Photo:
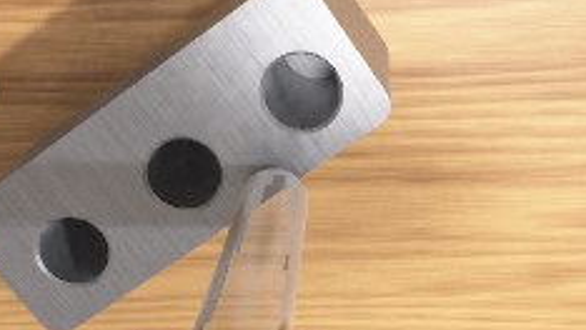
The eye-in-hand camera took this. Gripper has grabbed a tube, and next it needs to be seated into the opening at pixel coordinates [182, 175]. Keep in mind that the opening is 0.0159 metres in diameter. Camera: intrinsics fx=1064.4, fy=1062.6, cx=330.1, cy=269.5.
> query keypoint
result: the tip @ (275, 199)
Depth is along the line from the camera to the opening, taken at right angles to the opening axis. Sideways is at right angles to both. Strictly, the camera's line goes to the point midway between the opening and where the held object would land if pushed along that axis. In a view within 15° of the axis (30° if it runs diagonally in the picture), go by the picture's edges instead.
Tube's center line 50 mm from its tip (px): (255, 278)
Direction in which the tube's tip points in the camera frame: [0.02, -0.33, 0.94]
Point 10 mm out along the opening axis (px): (174, 190)
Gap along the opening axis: 2.8 mm
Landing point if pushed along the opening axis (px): (276, 195)
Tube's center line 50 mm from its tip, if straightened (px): (247, 296)
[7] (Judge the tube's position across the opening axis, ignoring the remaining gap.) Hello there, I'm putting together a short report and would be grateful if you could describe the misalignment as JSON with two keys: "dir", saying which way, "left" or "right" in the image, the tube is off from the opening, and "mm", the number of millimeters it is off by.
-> {"dir": "right", "mm": 20.0}
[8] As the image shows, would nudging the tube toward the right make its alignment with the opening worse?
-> Yes
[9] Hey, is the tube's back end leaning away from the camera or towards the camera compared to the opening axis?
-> Towards
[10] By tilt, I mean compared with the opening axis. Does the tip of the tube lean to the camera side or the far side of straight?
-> It leans to the far side, by 4°.
